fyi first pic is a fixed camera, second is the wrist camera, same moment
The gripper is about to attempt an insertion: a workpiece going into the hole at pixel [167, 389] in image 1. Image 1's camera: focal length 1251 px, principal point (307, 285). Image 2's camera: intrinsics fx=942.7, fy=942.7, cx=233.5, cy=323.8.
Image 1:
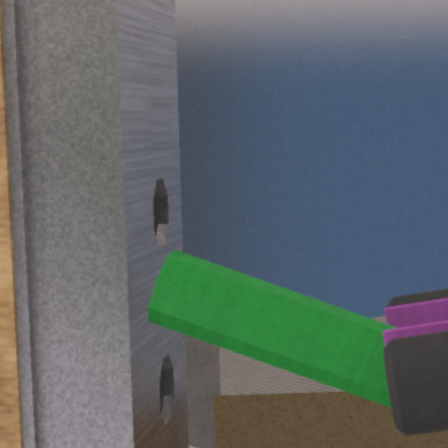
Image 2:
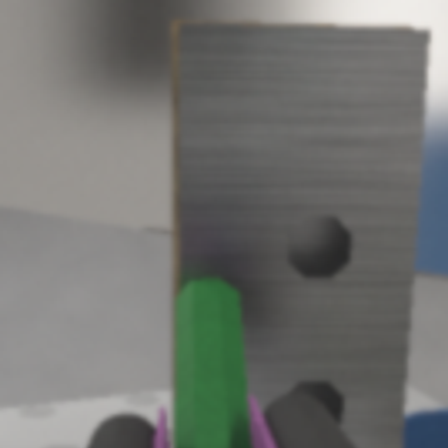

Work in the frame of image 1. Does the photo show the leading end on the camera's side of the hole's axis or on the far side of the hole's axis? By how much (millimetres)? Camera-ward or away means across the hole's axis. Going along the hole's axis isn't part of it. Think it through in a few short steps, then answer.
Image 1: leading end at (161, 285), hole at (167, 389)
Image 2: leading end at (207, 306), hole at (312, 410)
Let g be the gap along the axis, d the offset away from image 1's camera, and s the offset downward in image 1
s ≈ -17.8 mm
In image 1 it looks -1.1 mm out along the axis: 0.98 g + 0.21 d + 0.01 s = -1.1
In image 2 it looks -10.9 mm across the axis (right is positive): 0.84 d - 0.54 s = -10.9
Solving: g = 4.3 mm, d = -24.4 mm
=> 24.4 mm to the camera's side
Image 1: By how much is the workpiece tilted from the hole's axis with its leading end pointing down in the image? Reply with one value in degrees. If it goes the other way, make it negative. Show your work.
Leading end at (161, 285)
30 mm back along its center line: (335, 346)
If it were straight, that would be at (345, 284)
The difference has a component of 62.3 px down in the image
At about 6.23 px/mm, that's 62.3 / 6.23 = 10.0 mm
Its rear end leans asin(10.0 / 30) = 19° that way, so its leading end points up in the image
=> -19
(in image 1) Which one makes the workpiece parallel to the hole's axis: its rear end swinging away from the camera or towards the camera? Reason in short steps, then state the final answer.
If it were straight, the workpiece would be seen about 78° from end-on
It's seen about 81° from end-on
Its rear end leans 81 - 78 = 3° away from the camera, so its leading end points towards the camera
=> towards
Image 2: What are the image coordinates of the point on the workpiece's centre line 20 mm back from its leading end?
(211, 373)
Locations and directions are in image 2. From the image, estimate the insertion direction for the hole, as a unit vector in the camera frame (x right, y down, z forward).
[-0.06, -0.26, 0.96]
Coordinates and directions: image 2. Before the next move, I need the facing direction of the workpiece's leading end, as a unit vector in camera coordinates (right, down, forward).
[-0.05, -0.57, 0.82]
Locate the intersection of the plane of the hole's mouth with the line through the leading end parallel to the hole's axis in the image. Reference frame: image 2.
(207, 300)
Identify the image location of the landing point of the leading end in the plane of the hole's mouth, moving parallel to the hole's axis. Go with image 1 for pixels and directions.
(135, 285)
